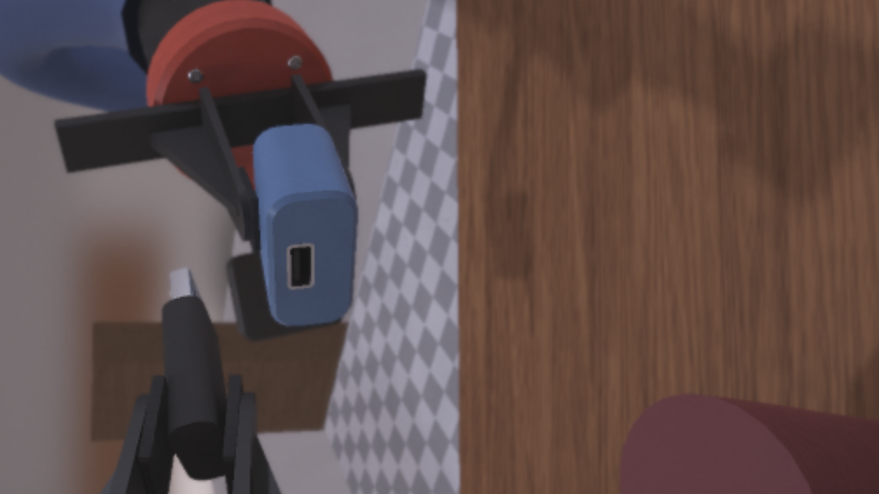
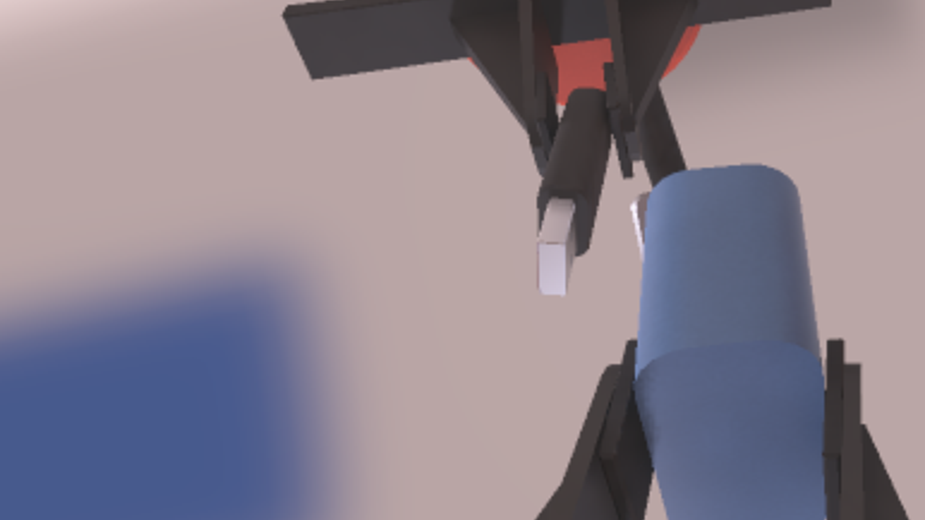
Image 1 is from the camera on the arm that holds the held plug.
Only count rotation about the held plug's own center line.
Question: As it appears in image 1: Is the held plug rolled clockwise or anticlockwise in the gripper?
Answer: anticlockwise
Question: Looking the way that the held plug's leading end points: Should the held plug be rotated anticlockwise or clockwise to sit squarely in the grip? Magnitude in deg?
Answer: clockwise, 12°
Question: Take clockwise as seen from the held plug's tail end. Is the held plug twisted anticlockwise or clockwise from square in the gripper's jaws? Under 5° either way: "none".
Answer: anticlockwise
